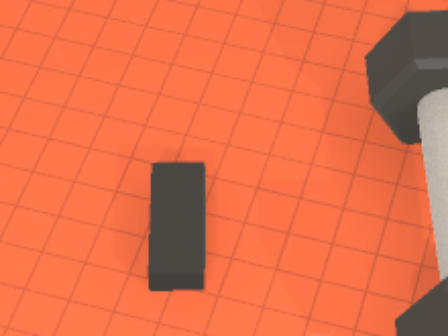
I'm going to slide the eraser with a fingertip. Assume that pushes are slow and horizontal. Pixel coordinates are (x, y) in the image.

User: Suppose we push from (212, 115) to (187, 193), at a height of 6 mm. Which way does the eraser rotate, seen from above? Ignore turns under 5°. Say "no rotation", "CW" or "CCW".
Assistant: no rotation
